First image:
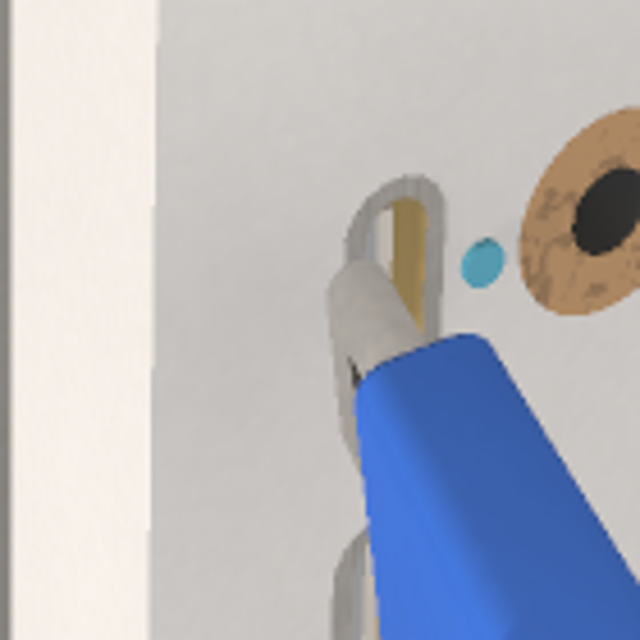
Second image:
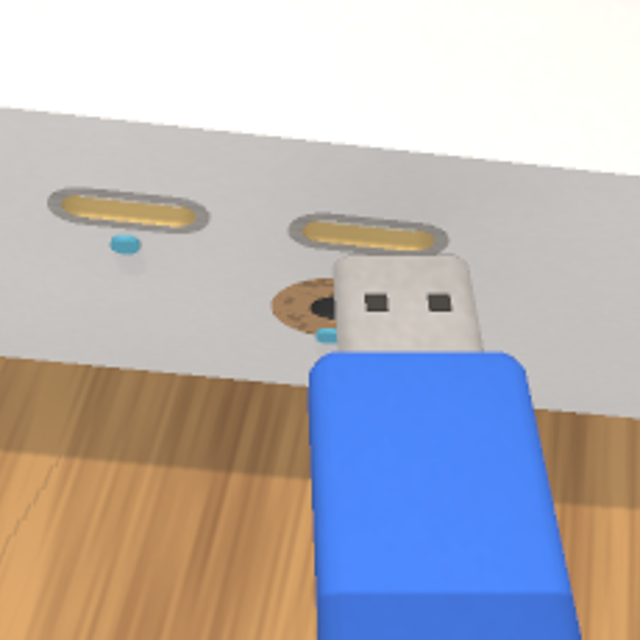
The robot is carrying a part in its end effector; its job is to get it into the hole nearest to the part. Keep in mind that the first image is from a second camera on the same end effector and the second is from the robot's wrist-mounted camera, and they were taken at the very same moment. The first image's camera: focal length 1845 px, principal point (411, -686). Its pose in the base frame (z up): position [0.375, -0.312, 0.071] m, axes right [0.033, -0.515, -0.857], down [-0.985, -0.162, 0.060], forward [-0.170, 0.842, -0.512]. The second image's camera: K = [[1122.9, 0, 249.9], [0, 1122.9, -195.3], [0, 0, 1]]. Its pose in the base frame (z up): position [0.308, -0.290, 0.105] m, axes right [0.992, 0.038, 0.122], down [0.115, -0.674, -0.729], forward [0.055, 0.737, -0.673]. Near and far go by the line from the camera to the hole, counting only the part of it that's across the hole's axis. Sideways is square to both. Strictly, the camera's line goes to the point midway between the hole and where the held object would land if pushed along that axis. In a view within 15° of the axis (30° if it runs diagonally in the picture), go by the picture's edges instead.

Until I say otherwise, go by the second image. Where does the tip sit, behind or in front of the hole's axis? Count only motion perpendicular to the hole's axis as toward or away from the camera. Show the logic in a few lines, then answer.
The second image: tip at (400, 264), hole at (368, 235)
The first image: tip at (362, 351), hole at (393, 294)
Let g be the gap along the axis, d the offset away from the second image's camera, and s the offset to the right in the second image
s ≈ 1.9 mm
In the second image it looks 1.6 mm out along the axis: 0.89 g + 0.45 d - 0.01 s = 1.6
In the first image it looks -2.2 mm across the axis (right is positive): 0.93 d + 0.36 s = -2.2
Solving: g = 3.4 mm, d = -3.1 mm
So: in front
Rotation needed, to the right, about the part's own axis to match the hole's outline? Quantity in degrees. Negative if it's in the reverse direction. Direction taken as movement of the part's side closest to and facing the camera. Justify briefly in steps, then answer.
Across its tip, its midline runs from (333, 264) to (467, 264)
Matched to the hole, that would run from (333, 259) to (465, 269)
So it's rolled about 7° to the left
So: +7
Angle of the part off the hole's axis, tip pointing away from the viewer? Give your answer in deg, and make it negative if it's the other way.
+9
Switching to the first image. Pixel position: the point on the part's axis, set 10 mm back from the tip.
(465, 550)
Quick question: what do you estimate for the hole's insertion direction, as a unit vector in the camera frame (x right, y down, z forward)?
[-0.51, -0.17, 0.84]
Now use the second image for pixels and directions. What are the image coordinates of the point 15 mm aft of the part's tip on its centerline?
(433, 532)
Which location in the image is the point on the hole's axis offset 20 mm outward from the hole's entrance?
(380, 602)
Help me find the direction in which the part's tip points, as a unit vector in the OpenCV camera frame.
[0.00, -0.55, 0.83]
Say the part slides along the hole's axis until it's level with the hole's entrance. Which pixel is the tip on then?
(397, 212)
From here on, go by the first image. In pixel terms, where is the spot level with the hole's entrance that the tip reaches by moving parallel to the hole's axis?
(320, 296)
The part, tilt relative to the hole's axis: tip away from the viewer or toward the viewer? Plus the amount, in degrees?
away, 6°
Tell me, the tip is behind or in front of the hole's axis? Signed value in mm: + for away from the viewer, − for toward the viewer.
-2.9
